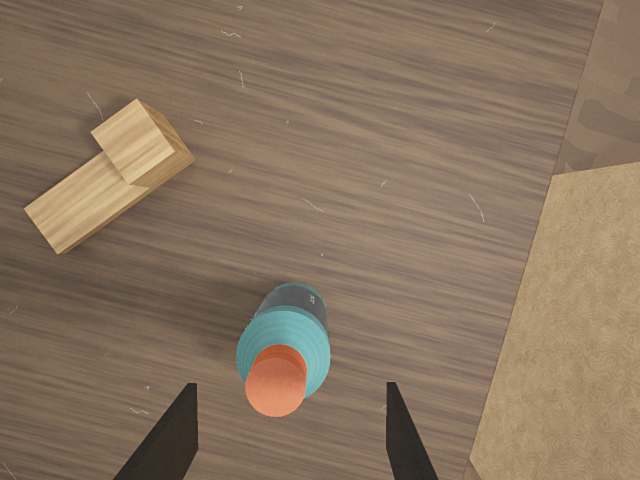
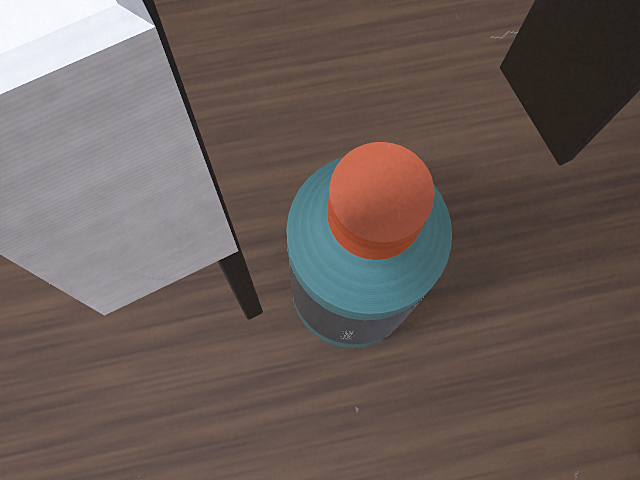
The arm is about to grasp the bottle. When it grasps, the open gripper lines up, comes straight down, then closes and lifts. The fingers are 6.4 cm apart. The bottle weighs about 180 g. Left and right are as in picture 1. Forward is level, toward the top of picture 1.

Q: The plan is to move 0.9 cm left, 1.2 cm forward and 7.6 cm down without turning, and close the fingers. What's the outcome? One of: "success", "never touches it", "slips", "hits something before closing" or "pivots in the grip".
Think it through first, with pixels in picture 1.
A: Open fingertips: (220, 324) and (345, 324)
Their height above the table: 11.9 cm
Way in: clear.
The fingers overlap it by 2.2 cm from their tips.
They meet a corner or a slope.
That's too steep for friction to hold.
Answer: slips

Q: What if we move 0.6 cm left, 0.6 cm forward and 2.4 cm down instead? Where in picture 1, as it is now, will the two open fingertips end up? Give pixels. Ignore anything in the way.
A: (198, 374) and (361, 374)

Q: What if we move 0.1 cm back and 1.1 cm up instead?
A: (188, 434) and (391, 433)
